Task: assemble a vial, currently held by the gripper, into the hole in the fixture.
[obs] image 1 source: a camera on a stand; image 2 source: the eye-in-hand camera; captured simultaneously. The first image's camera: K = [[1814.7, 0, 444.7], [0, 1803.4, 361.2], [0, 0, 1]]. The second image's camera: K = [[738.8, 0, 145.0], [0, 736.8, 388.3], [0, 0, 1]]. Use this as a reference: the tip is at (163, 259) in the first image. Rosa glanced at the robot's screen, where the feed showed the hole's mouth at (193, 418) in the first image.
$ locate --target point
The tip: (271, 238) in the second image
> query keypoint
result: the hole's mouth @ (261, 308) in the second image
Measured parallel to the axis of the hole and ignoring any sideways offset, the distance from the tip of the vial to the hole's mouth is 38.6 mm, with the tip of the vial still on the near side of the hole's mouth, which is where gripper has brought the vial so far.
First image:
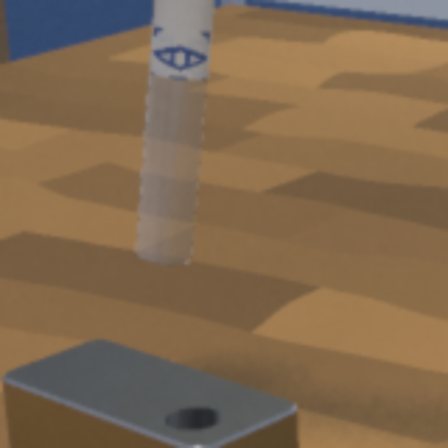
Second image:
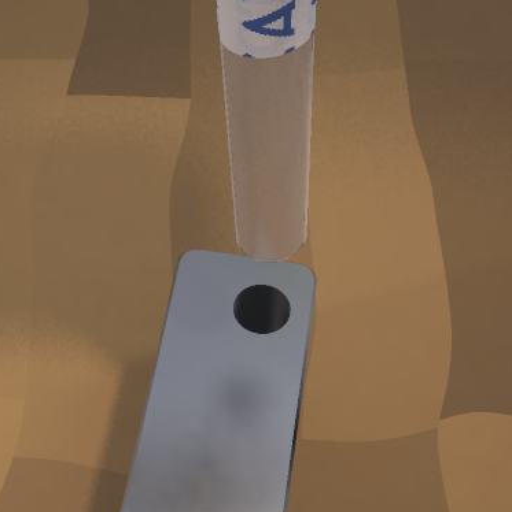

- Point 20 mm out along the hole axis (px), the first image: (188, 341)
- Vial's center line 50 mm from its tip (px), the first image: (180, 47)
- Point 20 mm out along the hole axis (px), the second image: (270, 261)
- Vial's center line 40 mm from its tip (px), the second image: (267, 51)
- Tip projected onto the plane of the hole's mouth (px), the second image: (253, 335)
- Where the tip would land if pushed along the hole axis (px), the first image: (175, 409)

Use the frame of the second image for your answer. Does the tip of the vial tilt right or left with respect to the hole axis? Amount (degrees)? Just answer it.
Right, 8°

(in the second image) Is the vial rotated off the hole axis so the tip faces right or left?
Right

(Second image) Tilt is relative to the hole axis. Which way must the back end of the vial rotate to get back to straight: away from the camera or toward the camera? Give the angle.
Toward the camera, 4°

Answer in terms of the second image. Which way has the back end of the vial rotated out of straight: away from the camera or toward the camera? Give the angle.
Away from the camera, 4°

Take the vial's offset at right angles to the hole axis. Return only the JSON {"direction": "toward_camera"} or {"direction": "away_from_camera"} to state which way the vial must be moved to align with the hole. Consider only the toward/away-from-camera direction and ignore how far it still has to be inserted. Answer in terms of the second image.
{"direction": "away_from_camera"}

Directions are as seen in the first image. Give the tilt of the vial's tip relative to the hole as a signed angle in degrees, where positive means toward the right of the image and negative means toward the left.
-8°
